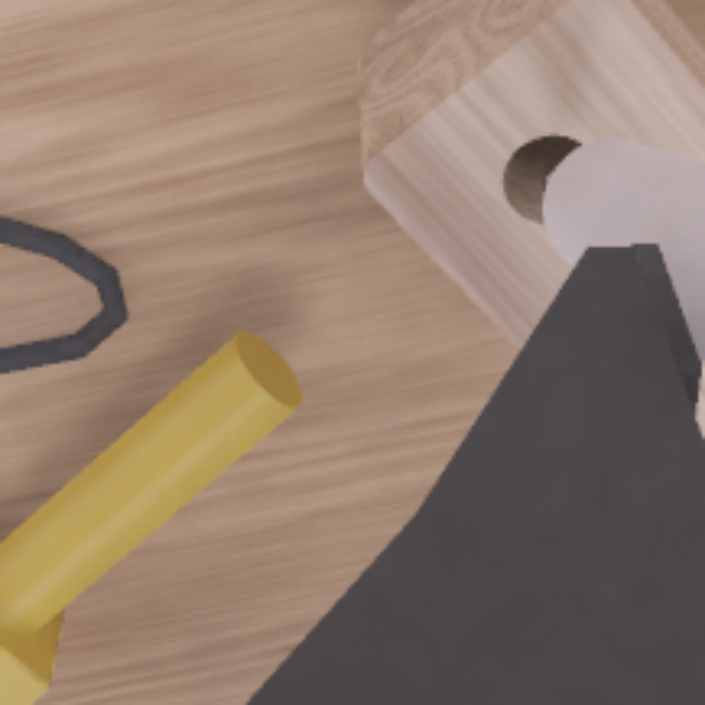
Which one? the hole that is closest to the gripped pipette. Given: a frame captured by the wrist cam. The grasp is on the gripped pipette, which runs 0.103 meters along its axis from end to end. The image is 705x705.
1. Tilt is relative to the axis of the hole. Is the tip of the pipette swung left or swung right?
It's swung left.

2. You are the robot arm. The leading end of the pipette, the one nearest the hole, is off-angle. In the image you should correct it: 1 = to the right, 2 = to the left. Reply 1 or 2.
1

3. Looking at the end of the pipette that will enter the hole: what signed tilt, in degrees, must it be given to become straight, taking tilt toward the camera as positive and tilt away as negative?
19°

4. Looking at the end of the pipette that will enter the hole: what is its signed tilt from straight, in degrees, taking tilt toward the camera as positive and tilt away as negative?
-19°

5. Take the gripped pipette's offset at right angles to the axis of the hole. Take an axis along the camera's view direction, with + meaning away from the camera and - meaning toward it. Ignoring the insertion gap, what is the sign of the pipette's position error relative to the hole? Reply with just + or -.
-

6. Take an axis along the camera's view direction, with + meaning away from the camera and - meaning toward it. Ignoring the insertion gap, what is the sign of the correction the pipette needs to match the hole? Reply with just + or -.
+
